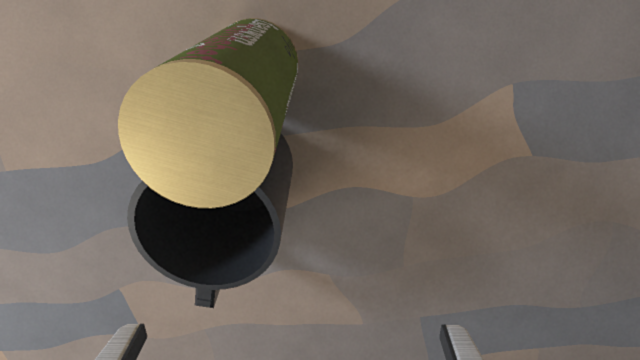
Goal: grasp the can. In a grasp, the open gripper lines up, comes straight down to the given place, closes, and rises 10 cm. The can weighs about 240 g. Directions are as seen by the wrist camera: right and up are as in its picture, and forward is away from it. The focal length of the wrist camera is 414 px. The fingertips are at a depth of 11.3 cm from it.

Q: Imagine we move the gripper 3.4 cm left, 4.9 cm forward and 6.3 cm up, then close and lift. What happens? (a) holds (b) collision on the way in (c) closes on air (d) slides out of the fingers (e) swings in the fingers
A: a

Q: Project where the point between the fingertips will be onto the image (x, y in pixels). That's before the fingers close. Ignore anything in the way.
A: (213, 123)

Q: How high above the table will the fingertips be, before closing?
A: 11.2 cm
